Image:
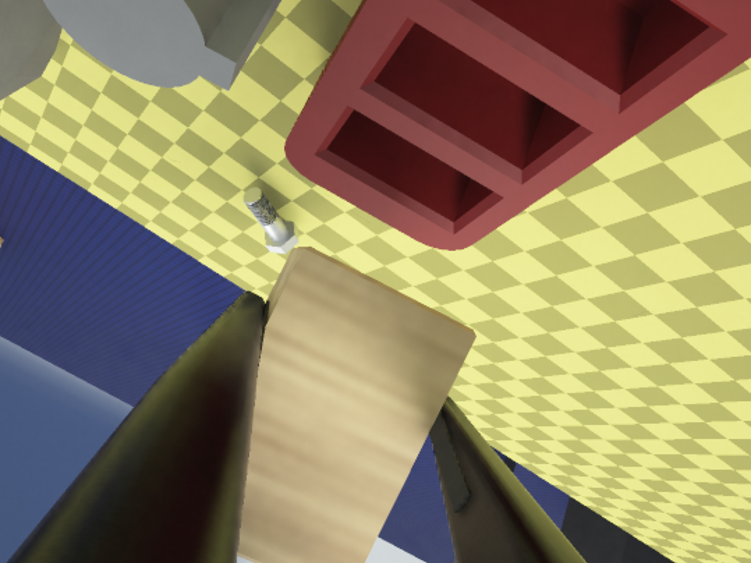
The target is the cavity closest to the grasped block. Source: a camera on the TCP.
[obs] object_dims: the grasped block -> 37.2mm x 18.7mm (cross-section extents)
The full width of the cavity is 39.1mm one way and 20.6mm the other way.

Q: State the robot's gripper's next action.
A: Swing the grasped block's rear end 4 degrees to the right and 22 degrees toward the viewer, pivoting on its tip. Move the grasped block 0.003 m to the right and 0.010 m toward the viewer. Then guide it straight in.

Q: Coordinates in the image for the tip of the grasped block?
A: (382, 286)

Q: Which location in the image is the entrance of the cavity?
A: (470, 109)

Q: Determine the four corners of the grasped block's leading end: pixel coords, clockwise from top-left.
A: (298, 246), (310, 246), (473, 329), (444, 321)

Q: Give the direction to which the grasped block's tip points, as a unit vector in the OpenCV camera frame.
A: [0.44, -0.90, 0.00]

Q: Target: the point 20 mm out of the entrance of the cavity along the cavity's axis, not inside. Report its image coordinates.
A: (439, 184)

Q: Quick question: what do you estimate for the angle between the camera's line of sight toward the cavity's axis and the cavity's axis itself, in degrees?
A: 49

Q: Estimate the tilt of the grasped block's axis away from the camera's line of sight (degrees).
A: 86

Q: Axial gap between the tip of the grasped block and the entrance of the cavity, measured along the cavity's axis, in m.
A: 0.041 m

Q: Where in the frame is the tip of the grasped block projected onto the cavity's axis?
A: (404, 271)

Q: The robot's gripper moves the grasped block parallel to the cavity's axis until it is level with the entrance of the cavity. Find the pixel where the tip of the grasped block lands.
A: (446, 132)

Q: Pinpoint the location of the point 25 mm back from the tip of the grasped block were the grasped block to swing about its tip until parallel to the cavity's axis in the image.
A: (335, 398)
